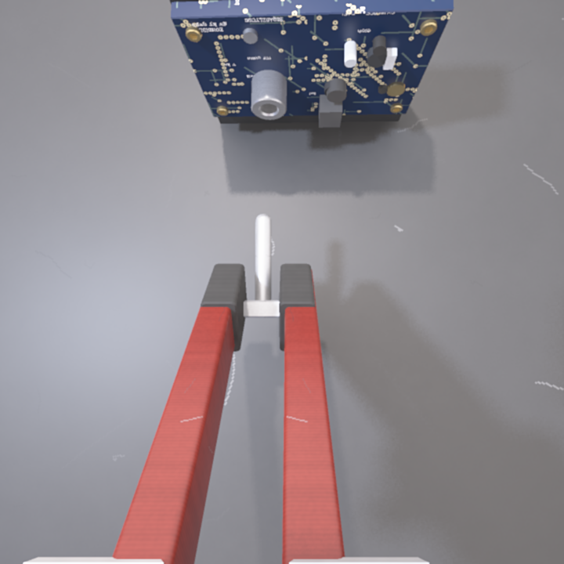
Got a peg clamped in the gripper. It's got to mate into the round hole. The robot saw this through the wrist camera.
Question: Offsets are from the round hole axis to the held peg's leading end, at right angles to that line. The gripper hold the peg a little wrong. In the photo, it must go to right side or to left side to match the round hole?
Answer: Right side
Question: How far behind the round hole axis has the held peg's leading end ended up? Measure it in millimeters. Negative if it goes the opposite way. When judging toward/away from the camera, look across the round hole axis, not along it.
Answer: -6.3
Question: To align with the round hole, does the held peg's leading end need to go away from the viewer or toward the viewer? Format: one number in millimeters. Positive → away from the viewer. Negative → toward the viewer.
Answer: 6.3
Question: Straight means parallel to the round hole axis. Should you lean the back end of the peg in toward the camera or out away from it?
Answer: toward
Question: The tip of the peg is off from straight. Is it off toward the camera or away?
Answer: toward
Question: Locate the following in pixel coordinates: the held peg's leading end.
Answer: [263, 214]
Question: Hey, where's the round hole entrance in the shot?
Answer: [268, 110]
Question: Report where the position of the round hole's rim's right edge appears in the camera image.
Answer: [277, 110]
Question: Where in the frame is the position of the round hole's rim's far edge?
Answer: [268, 115]
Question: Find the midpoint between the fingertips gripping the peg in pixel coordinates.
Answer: [263, 286]
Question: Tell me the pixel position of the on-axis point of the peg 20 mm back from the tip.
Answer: [263, 271]
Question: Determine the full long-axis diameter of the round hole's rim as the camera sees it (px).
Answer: 17
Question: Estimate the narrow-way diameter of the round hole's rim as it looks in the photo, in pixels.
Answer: 10
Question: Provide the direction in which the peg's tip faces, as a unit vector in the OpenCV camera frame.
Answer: [0.00, -1.00, 0.08]
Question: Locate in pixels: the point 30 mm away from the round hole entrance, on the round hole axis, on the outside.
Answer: [266, 186]
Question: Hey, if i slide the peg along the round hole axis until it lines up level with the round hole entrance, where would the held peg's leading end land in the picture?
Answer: [266, 99]
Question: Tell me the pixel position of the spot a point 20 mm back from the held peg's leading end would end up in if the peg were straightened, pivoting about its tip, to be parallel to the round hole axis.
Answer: [262, 271]
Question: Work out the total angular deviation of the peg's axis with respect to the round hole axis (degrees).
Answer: 3
